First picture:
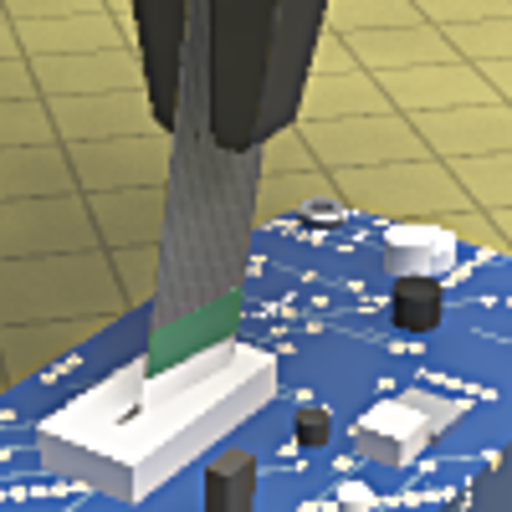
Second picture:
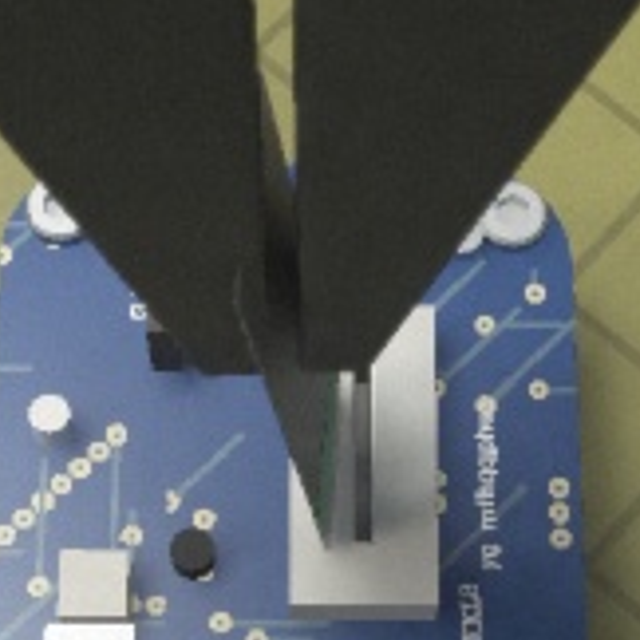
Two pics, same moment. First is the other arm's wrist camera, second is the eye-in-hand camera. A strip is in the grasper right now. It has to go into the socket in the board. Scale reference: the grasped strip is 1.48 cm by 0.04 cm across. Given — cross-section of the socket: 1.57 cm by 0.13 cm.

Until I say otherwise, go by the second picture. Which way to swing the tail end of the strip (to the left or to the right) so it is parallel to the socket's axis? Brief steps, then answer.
Lower end at [334, 465]
30 mm back along its center line: [294, 334]
If it were straight, that would be at [341, 319]
The difference has a component of 46.2 px to the left
At about 14.44 px/mm, that's 46.2 / 14.44 = 3.2 mm
Its tail end leans asin(3.2 / 30) = 6° that way, so its lower end points to the right
Answer: right

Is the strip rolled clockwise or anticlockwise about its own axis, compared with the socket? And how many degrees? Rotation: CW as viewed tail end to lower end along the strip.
clockwise, 5°

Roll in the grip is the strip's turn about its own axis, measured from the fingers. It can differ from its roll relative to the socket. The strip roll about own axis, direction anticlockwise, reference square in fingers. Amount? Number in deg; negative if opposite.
-7

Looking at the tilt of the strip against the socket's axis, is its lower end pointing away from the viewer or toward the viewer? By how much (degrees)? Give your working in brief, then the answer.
Lower end at [334, 465]
30 mm back along its center line: [294, 334]
If it were straight, that would be at [341, 319]
The difference has a component of 17.4 px toward the viewer
At about 13.29 px/mm, that's 17.4 / 13.29 = 1.3 mm
Its tail end leans asin(1.3 / 30) = 2° that way, so its lower end points away from the viewer
Answer: away, 2°

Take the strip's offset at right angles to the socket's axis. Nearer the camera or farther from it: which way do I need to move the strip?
Farther from it.

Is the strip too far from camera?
No
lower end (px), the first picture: [187, 387]
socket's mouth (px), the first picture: [161, 390]
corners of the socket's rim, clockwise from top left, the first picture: [112, 420], [199, 358], [208, 362], [122, 424]
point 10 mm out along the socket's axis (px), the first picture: [160, 308]
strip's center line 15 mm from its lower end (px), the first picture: [203, 265]
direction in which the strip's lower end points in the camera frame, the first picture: [-0.12, 0.80, 0.59]
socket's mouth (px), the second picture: [363, 451]
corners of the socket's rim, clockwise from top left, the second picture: [355, 365], [371, 365], [371, 540], [356, 540]
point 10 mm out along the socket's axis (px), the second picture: [367, 408]
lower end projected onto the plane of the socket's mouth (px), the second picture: [334, 467]
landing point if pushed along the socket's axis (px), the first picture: [187, 392]

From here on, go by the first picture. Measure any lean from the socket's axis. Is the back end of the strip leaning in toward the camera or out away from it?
toward

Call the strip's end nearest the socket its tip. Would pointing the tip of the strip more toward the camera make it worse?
No
